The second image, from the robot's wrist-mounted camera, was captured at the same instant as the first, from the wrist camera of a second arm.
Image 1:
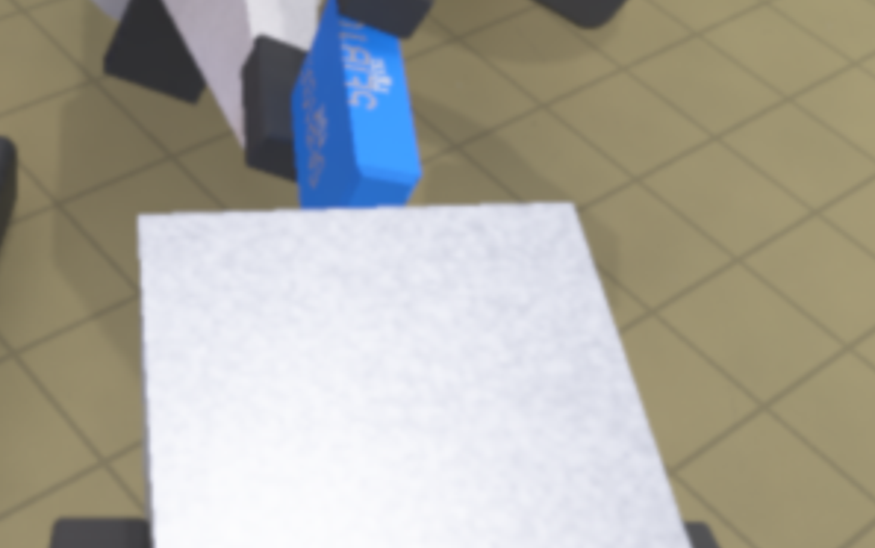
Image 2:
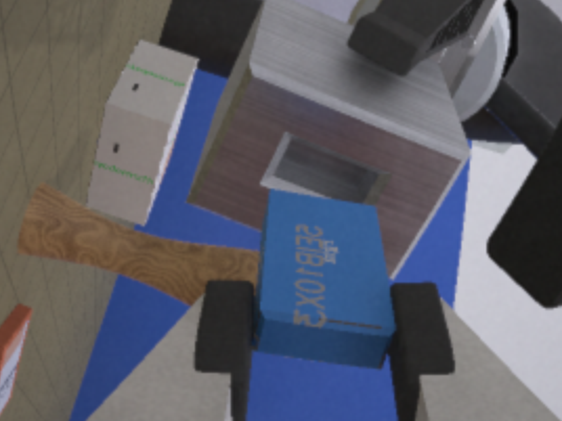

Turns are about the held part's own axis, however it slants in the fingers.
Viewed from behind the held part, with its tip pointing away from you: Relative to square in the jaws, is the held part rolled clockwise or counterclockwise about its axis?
Clockwise
